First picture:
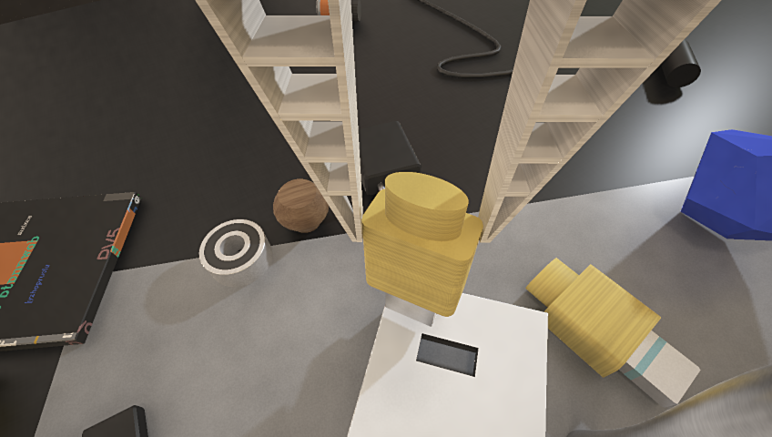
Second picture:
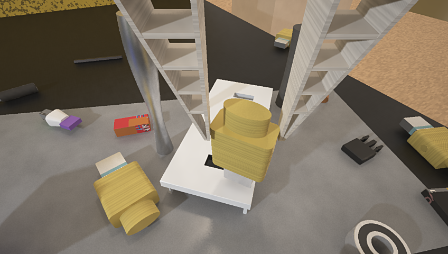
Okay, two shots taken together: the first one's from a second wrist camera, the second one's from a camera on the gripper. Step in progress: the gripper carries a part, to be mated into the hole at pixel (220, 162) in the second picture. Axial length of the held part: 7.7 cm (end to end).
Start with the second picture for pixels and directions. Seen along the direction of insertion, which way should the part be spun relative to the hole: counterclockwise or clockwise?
It should be spun counterclockwise.
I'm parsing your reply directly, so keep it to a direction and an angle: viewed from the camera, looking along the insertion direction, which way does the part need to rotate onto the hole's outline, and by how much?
counterclockwise 10°
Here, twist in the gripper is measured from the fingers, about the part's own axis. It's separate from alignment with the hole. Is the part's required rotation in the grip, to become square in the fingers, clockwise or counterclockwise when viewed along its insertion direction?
Counterclockwise
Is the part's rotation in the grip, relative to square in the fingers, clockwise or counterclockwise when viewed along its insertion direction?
Clockwise
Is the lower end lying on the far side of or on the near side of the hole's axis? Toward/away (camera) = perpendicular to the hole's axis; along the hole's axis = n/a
Near side
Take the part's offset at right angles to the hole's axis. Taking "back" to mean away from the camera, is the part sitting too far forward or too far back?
too far forward
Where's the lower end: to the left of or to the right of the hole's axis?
Right
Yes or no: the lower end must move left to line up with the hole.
Yes
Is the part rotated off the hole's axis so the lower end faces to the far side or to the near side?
Far side
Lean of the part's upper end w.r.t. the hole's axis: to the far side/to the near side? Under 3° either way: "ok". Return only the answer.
Near side
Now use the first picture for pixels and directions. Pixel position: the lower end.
(412, 308)
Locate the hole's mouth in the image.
(447, 354)
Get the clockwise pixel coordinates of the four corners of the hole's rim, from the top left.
(421, 333), (478, 347), (475, 377), (415, 361)
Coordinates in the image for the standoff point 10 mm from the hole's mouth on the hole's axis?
(450, 347)
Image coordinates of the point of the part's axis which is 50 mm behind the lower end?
(419, 243)
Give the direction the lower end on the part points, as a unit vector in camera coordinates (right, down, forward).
[0.00, 0.66, 0.76]
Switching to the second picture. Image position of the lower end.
(239, 177)
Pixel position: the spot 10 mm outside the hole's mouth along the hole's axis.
(220, 155)
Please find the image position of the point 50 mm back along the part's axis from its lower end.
(243, 139)
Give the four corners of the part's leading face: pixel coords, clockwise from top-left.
(229, 168), (253, 178), (249, 188), (224, 177)
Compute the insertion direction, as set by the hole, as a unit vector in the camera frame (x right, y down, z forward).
[-0.02, 0.72, 0.69]
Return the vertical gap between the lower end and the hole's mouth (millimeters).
6 mm
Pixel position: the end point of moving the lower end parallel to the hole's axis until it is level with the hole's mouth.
(238, 182)
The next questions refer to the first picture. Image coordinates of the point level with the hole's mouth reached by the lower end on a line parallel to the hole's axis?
(411, 313)
